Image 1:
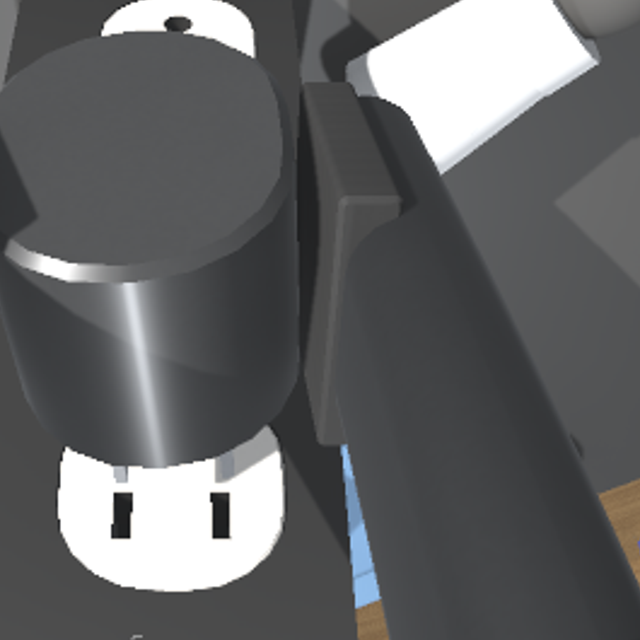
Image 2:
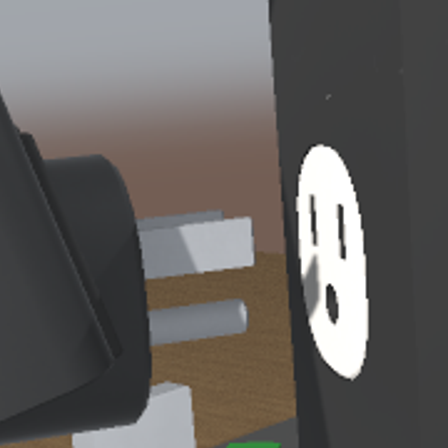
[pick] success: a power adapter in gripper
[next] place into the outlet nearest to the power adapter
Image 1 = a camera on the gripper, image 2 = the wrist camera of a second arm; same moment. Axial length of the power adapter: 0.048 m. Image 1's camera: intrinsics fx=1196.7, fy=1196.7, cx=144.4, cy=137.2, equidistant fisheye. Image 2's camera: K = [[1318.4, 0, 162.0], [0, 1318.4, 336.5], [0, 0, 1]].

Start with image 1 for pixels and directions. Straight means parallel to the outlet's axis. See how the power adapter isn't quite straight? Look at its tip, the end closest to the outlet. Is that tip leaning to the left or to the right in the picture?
Right
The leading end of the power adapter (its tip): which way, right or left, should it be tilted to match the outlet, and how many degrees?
Left, 4.3°
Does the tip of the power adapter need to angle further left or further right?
Further left
